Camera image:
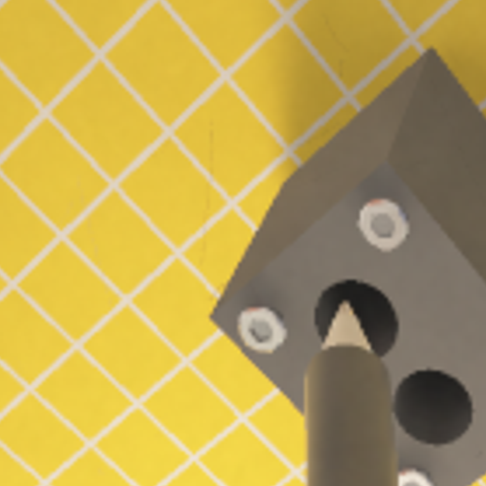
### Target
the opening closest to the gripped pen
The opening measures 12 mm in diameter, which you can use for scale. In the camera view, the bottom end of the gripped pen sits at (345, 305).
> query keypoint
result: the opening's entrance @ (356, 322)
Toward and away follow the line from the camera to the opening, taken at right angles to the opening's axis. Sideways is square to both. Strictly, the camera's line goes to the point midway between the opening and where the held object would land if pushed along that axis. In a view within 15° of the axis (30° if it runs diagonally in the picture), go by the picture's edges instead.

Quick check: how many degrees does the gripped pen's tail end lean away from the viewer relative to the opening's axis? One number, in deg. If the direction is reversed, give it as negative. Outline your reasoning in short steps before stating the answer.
Leading end at (345, 305)
30 mm back along its center line: (350, 434)
If it were straight, that would be at (307, 404)
The difference has a component of 12.5 px away from the viewer
At about 7.33 px/mm, that's 12.5 / 7.33 = 1.7 mm
Its tail end leans asin(1.7 / 30) = 3° that way, so its leading end points toward the viewer
Answer: 3
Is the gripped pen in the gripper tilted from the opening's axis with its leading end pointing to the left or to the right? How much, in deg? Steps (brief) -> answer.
Leading end at (345, 305)
30 mm back along its center line: (350, 434)
If it were straight, that would be at (307, 404)
The difference has a component of 50.2 px to the right
At about 8.58 px/mm, that's 50.2 / 8.58 = 5.9 mm
Its tail end leans asin(5.9 / 30) = 11° that way, so its leading end points to the left
Answer: Left, 11°
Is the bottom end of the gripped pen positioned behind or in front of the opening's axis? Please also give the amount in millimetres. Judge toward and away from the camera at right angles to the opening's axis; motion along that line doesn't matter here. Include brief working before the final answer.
Leading end at (345, 305), opening at (356, 322)
Gap along the axis ≈ 6.9 mm
Pushed straight in, it lands at (352, 285)
Its miss has a component of 31.3 px toward the viewer
Scale that way ≈ 6.69 px/mm
Offset = 31.3 / 6.69 = 4.7 mm
Answer: In front, 4.7 mm
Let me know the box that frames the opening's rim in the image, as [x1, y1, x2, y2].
[314, 280, 398, 362]
